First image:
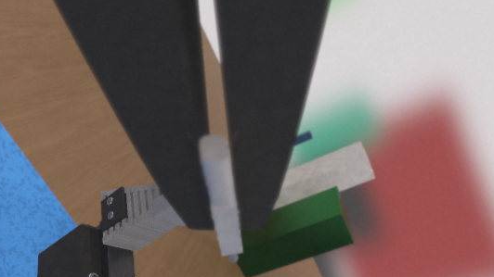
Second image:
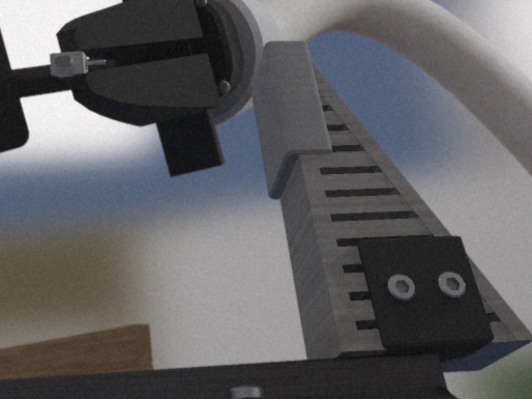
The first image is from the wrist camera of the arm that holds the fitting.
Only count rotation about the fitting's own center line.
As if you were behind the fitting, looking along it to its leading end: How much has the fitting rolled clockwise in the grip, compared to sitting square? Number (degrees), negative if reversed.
-11
